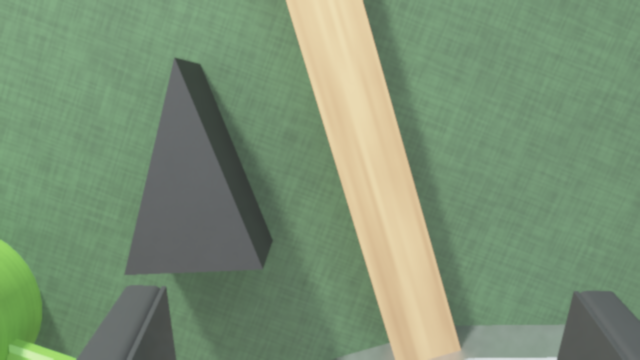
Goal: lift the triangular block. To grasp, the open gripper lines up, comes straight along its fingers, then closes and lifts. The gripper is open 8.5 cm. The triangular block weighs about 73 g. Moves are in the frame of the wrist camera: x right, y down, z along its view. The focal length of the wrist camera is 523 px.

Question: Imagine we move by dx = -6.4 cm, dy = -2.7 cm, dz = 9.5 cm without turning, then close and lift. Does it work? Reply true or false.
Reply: true

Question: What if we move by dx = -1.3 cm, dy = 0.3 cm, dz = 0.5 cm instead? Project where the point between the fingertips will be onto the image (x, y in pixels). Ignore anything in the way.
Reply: (308, 338)

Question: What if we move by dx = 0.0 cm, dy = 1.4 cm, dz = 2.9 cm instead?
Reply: (356, 350)
